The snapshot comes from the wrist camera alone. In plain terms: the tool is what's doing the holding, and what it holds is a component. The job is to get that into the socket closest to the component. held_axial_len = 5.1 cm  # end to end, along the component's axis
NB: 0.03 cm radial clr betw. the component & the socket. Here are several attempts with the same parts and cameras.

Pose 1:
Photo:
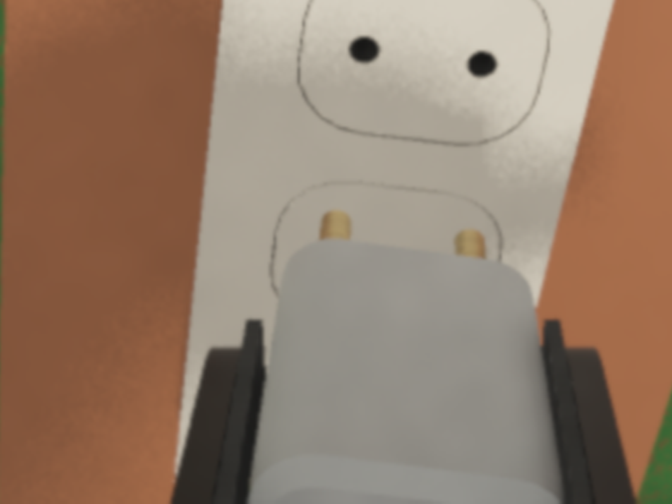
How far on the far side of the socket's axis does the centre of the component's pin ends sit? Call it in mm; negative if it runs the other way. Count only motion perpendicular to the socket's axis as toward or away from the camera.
+11.9
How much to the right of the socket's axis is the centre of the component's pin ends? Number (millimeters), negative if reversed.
-4.5
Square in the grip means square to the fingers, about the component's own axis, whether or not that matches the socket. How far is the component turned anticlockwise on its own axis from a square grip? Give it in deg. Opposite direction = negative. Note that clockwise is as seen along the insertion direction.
-10
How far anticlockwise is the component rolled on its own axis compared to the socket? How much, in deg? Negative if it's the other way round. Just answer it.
-1
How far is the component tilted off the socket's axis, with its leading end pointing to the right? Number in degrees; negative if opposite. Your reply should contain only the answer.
+1
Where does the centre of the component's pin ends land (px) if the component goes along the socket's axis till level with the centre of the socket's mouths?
x=399, y=122

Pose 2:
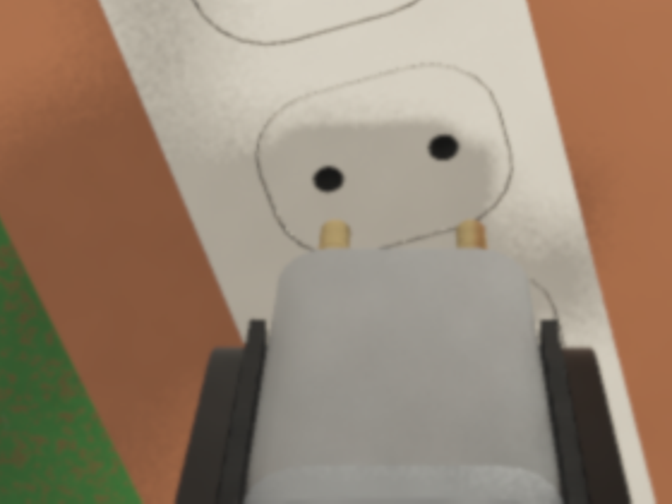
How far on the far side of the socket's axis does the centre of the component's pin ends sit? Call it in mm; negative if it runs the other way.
-2.4
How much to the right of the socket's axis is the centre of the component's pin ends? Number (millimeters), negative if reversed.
+1.5
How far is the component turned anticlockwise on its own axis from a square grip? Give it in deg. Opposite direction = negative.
0
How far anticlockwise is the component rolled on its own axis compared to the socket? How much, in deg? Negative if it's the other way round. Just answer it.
-15
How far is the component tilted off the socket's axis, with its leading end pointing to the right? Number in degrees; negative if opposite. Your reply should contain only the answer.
+4
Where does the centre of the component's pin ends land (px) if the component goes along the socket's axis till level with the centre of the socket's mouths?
x=393, y=149

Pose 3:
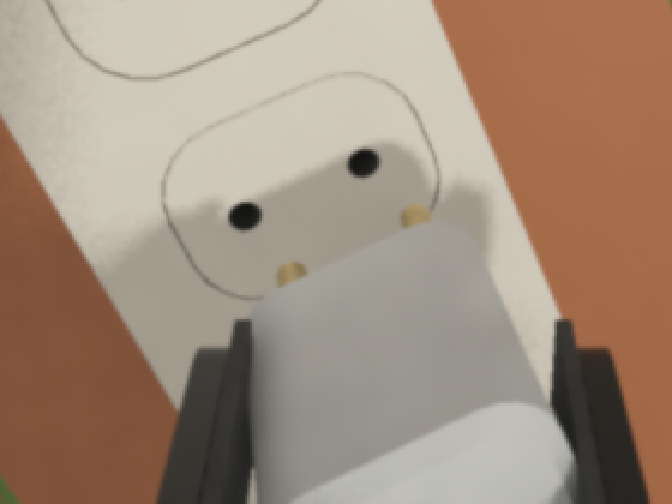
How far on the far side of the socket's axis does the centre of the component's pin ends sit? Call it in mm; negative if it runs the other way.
+4.5
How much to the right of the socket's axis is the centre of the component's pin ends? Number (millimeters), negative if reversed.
+5.0
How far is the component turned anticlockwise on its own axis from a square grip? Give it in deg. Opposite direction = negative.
+22
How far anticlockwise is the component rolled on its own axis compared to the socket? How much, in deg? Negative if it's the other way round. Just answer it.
+1
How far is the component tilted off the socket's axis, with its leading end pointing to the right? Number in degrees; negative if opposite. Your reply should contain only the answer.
0
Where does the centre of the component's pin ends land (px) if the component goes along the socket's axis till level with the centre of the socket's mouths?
x=343, y=206

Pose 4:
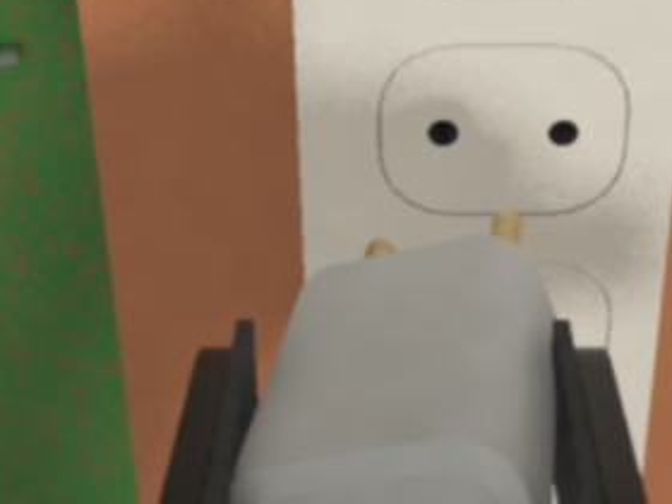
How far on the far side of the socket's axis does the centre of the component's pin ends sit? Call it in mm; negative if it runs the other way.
+1.8
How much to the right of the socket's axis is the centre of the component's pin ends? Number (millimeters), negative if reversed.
-10.3
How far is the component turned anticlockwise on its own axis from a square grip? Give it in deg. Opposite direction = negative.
+21
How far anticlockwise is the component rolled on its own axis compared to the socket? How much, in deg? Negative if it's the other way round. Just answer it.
+21
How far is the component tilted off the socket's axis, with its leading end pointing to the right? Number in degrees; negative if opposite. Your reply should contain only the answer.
+9
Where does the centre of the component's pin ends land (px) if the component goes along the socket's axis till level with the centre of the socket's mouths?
x=439, y=148

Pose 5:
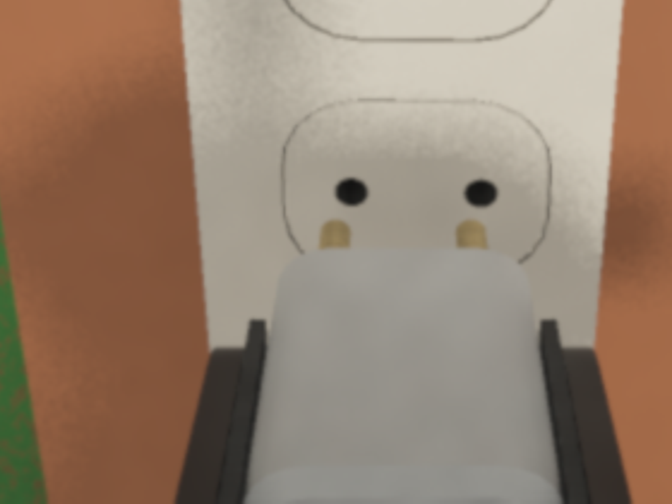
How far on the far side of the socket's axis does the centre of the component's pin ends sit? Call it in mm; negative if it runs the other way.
+1.0
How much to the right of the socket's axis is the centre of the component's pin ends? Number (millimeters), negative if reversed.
-1.8
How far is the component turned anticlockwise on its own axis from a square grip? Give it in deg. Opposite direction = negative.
0
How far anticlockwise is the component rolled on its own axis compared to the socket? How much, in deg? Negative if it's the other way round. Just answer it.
0
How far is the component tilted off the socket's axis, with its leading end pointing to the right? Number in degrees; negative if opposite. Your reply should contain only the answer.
-1
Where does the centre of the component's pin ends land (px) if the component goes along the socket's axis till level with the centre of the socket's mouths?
x=404, y=198

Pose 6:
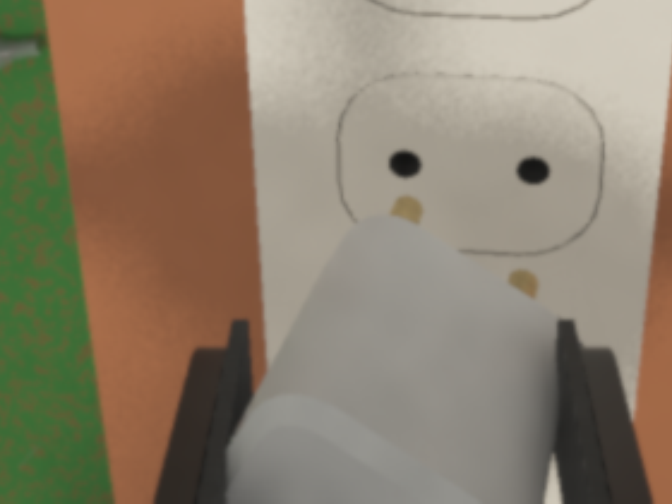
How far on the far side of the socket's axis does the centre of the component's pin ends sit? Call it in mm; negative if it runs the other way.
+4.9
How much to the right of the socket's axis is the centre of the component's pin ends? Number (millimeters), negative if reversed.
+0.2
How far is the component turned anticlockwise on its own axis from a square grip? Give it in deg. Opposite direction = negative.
-29
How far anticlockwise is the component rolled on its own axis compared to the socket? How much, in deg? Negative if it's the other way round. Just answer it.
-28
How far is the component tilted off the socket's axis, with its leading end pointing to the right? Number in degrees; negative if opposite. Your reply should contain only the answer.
+10
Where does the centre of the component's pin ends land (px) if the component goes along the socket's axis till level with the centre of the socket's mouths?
x=468, y=194

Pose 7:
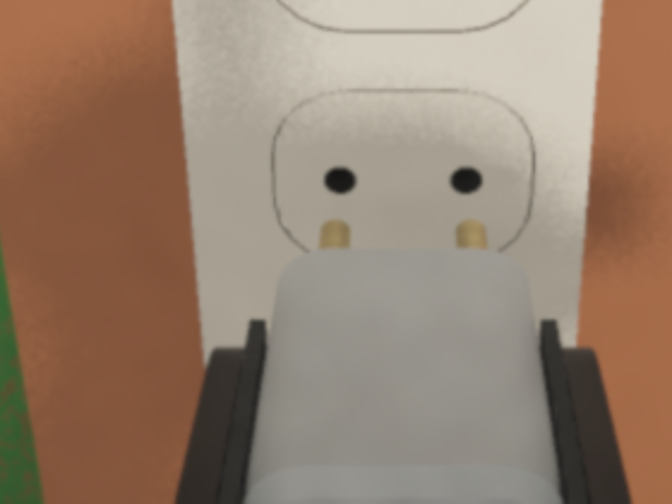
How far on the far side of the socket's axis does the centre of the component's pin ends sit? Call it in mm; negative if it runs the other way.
0.0
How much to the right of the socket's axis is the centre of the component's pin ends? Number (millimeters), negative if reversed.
0.0
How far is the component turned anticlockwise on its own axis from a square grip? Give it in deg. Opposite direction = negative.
0
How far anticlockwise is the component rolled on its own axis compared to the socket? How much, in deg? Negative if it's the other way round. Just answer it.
0
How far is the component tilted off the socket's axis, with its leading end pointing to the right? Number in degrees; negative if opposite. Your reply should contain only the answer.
0
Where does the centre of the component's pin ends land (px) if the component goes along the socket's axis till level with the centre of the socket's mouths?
x=403, y=180
